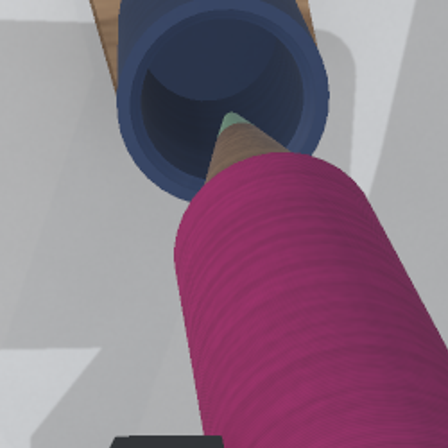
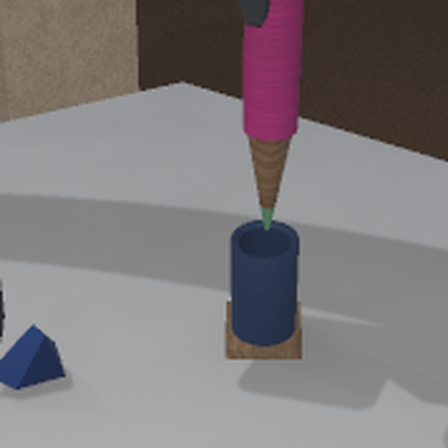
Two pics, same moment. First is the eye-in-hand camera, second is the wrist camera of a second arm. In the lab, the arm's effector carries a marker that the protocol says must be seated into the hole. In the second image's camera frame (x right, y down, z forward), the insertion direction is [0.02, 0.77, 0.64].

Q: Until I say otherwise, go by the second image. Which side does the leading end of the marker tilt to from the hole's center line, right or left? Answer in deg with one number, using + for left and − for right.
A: 0.5
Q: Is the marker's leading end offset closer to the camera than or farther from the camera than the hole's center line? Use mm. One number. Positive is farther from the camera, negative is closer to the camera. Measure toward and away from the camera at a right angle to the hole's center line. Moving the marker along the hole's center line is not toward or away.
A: 0.5
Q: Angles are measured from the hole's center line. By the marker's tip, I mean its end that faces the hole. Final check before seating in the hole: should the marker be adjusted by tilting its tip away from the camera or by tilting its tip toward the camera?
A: It should be adjusted by tilting its tip 2.0° away from the camera.
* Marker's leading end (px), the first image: x=231, y=120
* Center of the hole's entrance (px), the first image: x=222, y=104
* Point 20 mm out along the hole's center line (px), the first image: x=235, y=167
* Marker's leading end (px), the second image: x=267, y=228
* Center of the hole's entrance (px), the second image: x=264, y=239
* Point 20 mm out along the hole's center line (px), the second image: x=265, y=186
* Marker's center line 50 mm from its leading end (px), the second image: x=271, y=83
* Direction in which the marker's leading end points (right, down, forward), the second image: [0.01, 0.79, 0.61]
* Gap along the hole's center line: 3.9 mm
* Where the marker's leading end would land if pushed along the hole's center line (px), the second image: x=266, y=238
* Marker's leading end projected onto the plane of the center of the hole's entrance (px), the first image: x=228, y=109
